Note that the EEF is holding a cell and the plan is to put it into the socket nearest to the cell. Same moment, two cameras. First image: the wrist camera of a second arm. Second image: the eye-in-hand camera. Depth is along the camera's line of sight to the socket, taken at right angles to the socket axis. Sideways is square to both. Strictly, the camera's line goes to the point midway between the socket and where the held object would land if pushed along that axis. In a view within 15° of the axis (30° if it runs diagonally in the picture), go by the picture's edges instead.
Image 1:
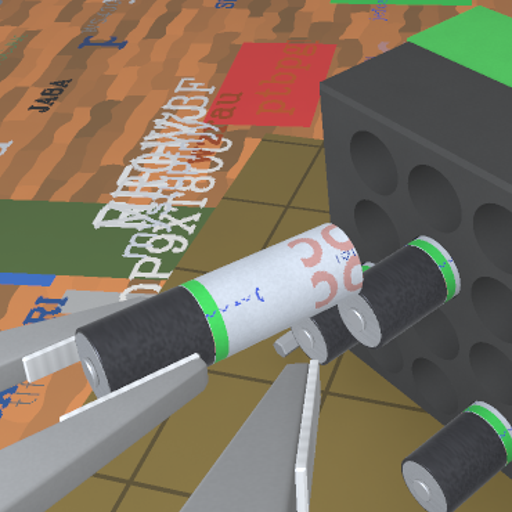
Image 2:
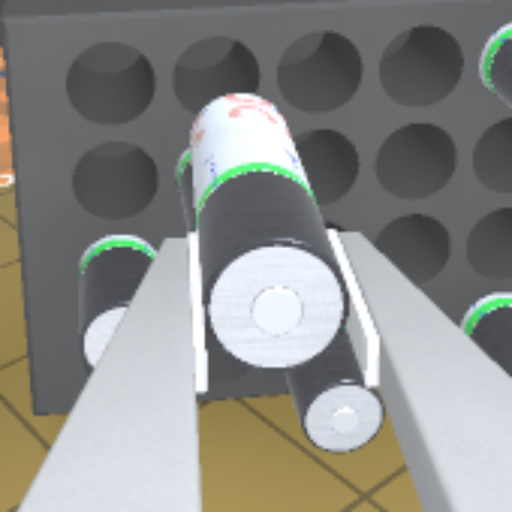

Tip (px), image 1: [340, 259]
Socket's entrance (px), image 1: [434, 199]
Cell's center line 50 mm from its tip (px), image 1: [172, 335]
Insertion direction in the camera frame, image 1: [0.74, -0.40, 0.55]
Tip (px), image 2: [239, 140]
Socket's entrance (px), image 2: [216, 78]
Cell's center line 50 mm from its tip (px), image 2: [262, 244]
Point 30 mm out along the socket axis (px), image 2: [234, 124]
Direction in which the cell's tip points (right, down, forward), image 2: [-0.01, -0.23, 0.97]
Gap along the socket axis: 35.9 mm
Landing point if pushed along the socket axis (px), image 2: [216, 82]
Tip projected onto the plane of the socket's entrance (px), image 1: [434, 202]
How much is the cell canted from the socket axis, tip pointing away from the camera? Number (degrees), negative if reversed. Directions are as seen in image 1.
-1
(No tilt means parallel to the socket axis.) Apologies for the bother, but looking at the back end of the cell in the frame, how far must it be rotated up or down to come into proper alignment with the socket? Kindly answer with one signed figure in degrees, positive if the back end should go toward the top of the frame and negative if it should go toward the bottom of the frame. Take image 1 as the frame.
-6°
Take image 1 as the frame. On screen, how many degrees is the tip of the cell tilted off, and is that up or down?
6°, down
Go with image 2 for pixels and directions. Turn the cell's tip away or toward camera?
toward
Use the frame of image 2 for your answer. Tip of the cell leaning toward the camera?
No
